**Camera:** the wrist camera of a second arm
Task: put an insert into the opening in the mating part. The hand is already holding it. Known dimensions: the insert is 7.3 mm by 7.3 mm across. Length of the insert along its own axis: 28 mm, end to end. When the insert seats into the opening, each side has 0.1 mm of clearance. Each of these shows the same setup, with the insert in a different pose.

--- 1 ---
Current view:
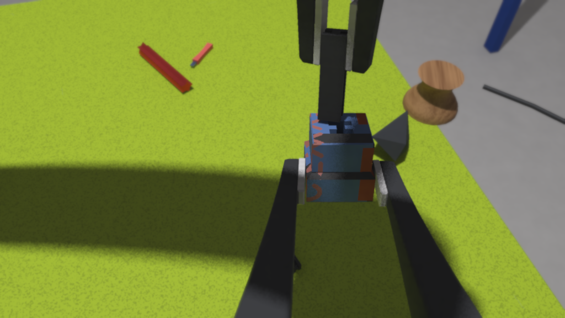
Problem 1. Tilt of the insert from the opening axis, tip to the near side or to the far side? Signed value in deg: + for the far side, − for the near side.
-4
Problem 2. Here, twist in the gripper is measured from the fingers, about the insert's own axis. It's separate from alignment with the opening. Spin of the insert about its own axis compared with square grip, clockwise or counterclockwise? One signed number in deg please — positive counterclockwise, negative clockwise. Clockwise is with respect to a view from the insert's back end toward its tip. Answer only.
9
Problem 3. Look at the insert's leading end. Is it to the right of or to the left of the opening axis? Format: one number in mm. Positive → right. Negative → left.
-3
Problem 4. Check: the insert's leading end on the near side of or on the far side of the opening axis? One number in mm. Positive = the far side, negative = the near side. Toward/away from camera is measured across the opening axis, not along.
4

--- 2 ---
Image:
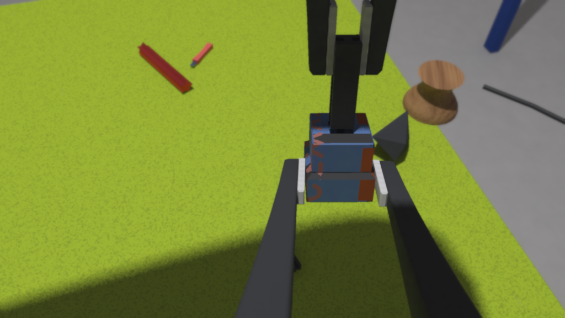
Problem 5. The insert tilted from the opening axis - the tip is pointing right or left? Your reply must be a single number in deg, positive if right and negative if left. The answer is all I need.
0
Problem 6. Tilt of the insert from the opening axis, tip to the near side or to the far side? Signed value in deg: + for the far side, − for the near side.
0
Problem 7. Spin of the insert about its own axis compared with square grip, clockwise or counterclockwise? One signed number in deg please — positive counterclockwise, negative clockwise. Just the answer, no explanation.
0
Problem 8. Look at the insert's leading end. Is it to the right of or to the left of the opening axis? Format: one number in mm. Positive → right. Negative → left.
0
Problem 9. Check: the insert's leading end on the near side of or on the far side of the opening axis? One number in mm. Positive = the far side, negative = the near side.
0
